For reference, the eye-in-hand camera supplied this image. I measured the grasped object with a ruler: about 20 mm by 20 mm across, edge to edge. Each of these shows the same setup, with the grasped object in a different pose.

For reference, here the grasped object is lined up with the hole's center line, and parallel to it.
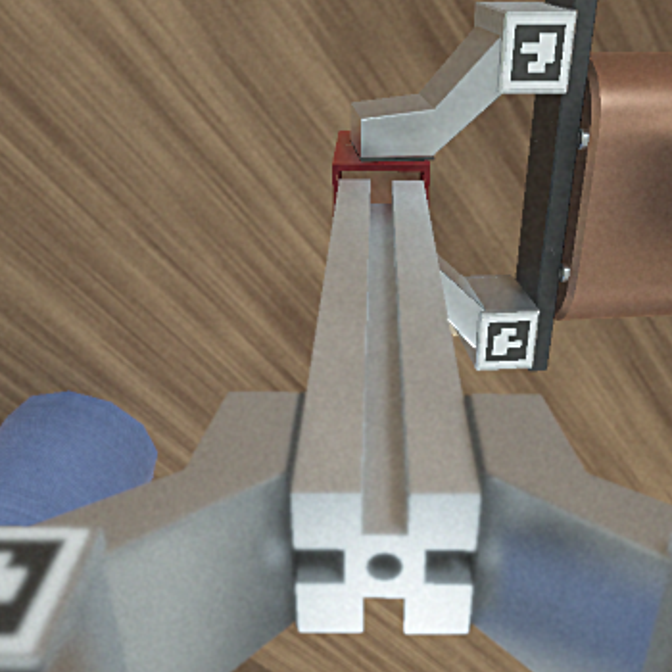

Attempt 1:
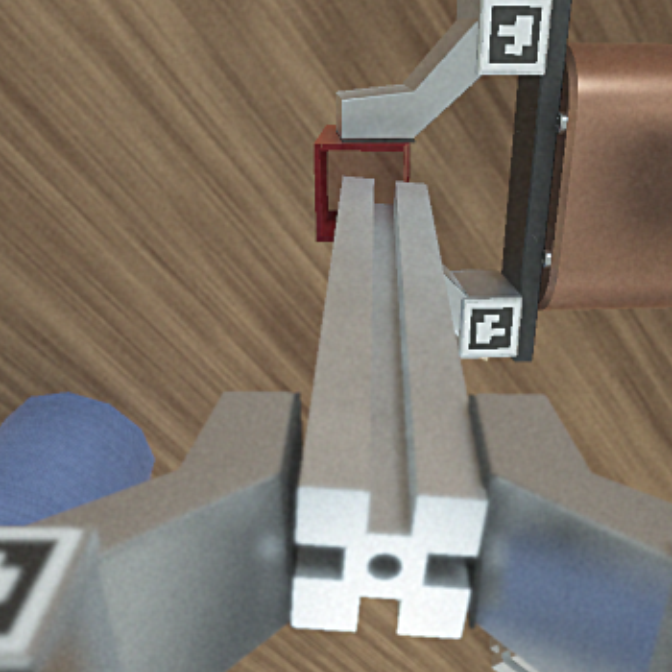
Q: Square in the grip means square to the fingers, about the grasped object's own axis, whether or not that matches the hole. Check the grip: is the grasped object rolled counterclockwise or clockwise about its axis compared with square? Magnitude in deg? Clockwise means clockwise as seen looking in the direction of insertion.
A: Clockwise, 4.7°

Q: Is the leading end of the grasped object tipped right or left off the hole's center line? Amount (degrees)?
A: Left, 1.4°

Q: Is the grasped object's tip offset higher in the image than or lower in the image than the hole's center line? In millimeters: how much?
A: Lower, 4.3 mm

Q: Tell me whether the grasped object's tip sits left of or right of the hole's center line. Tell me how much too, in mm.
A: Right, 5.1 mm
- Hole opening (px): x=361, y=195
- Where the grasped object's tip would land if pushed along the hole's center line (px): x=381, y=212

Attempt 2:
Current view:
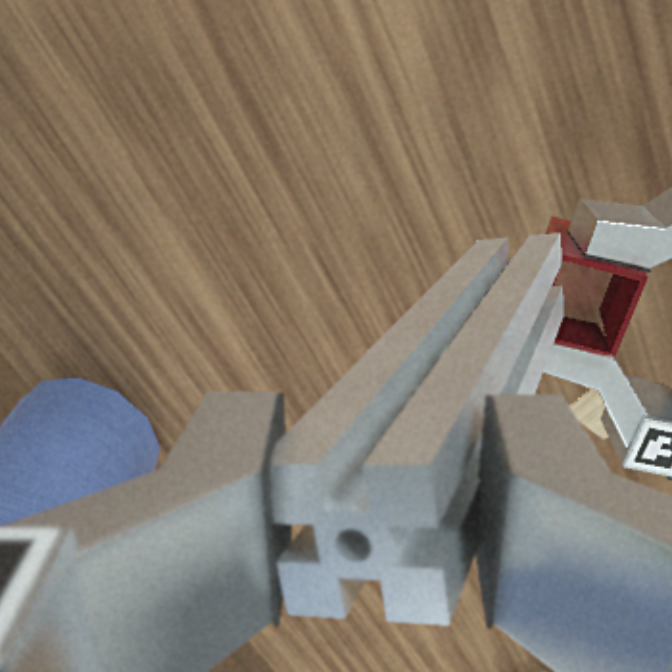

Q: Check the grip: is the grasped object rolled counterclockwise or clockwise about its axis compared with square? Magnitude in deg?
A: Counterclockwise, 8.7°

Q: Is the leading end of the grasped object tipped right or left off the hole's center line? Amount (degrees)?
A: Right, 8.3°

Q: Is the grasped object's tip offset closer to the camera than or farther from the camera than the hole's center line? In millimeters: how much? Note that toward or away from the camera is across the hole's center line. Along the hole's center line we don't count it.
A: Closer, 16.7 mm

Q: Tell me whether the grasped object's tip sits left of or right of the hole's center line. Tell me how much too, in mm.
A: Left, 15.0 mm
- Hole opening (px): x=587, y=308
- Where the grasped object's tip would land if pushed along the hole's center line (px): x=519, y=261

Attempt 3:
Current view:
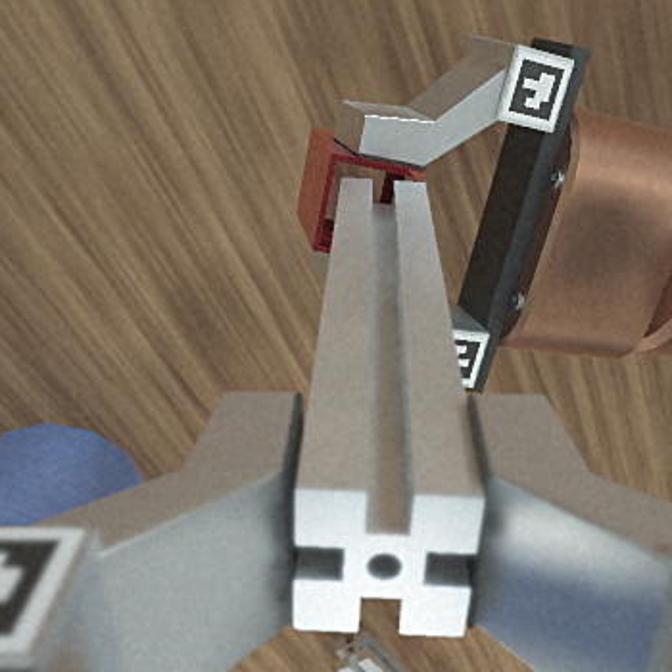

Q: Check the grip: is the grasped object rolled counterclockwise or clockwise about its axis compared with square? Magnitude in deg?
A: Clockwise, 3.0°

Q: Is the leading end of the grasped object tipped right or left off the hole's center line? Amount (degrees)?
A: Right, 10.6°

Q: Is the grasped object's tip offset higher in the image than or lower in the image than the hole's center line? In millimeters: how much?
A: Lower, 0.6 mm

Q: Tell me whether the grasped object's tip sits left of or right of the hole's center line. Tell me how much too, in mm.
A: Right, 1.8 mm
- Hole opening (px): x=367, y=212
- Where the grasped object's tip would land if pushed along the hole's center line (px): x=374, y=214
